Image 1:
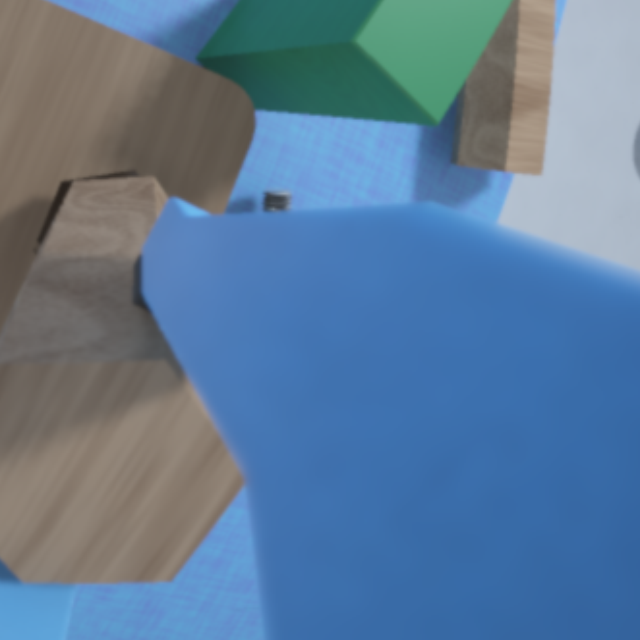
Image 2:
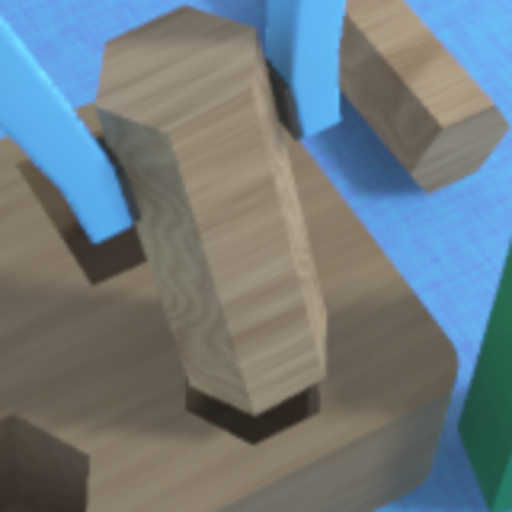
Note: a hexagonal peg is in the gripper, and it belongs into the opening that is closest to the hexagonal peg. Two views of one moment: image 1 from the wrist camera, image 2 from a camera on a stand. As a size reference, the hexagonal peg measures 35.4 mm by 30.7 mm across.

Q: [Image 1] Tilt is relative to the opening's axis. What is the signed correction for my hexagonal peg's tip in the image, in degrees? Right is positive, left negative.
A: -14°
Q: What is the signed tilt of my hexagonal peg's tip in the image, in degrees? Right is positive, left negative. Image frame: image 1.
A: 14°
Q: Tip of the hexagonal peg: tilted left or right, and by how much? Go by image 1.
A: Right by 14°
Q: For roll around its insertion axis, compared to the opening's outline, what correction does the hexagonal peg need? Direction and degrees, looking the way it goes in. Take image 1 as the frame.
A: Counterclockwise 4°
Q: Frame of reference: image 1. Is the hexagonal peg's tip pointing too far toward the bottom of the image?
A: No
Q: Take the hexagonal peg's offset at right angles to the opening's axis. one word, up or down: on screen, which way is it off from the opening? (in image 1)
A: up
